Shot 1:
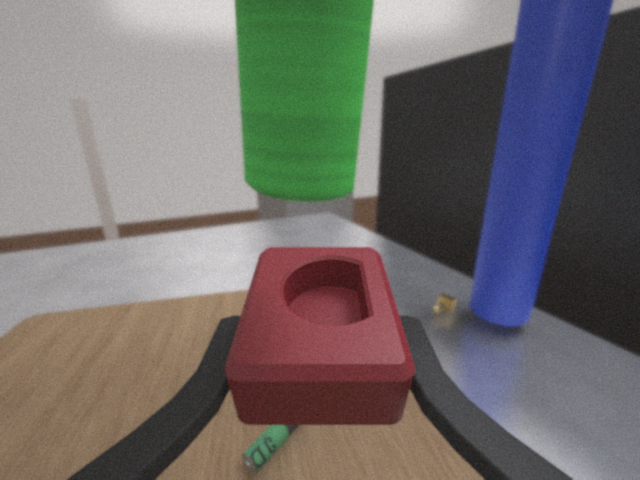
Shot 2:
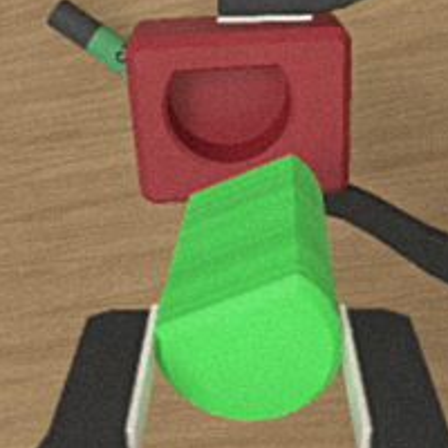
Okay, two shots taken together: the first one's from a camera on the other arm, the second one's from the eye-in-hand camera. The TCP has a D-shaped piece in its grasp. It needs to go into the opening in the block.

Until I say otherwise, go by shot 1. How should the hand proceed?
Swing the D-shaped piece's tail end 3.1° left and 5.3° towards the camera, pivoting on its tip. Roll it 22.2° clockwise, as seen from its tail end. Move the D-shaped piece 6.2 mm right and 3.1 mm away from the camera. Then slide it straight in.
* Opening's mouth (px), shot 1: (333,285)
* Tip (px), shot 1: (302,185)
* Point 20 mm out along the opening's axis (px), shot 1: (335,208)
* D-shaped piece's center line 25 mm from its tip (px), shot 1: (308,18)
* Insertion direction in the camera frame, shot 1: [0.00, 0.86, 0.52]
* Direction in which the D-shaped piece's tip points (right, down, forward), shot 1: [-0.05, 0.90, 0.44]
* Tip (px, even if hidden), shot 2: (256,203)
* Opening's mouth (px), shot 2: (229,108)
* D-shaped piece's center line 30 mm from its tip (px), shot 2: (249,319)
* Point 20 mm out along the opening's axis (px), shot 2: (232,153)
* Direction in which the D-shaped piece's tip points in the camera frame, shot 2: [0.04, -0.34, 0.94]
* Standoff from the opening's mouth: 26.0 mm
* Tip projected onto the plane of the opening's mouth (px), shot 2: (247,137)
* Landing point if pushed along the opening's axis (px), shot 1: (306,294)
